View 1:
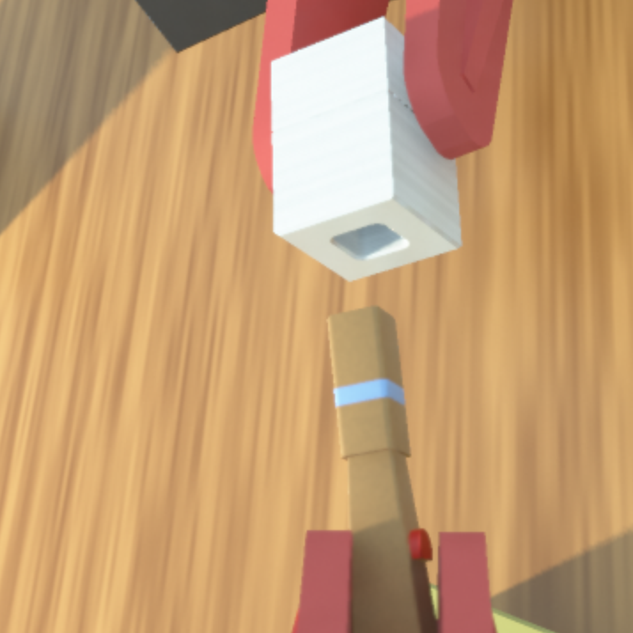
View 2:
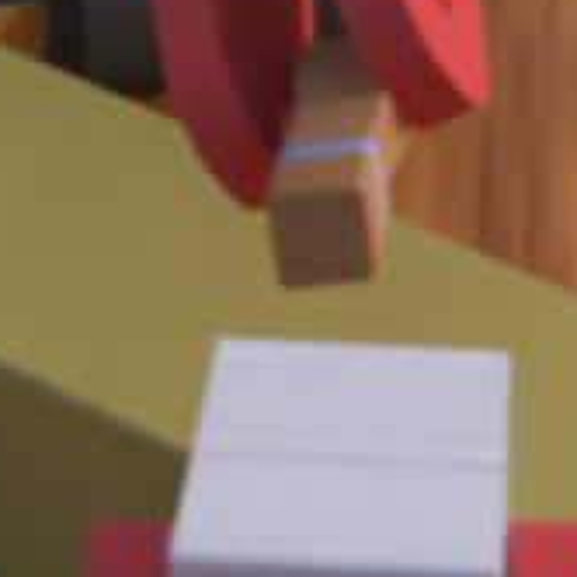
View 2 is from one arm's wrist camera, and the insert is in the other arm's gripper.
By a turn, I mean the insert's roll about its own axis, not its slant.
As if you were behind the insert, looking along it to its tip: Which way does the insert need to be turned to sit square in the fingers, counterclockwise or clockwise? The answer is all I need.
Clockwise

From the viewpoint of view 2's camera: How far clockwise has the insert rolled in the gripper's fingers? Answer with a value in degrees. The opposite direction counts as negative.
20.3

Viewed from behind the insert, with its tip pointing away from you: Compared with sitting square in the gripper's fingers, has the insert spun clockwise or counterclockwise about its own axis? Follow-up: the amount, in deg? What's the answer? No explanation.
Counterclockwise, 20.3°

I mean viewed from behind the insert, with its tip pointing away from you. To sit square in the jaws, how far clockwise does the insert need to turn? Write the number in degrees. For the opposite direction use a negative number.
20.3
